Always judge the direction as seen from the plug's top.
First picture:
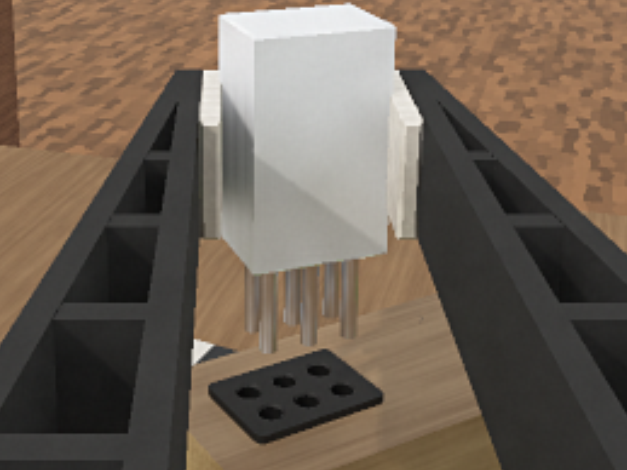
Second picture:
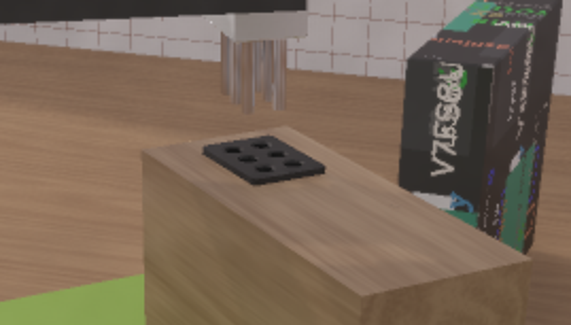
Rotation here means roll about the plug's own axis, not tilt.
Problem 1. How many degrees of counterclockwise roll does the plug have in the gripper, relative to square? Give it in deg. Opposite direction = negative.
+19.5

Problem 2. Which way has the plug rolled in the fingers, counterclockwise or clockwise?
counterclockwise
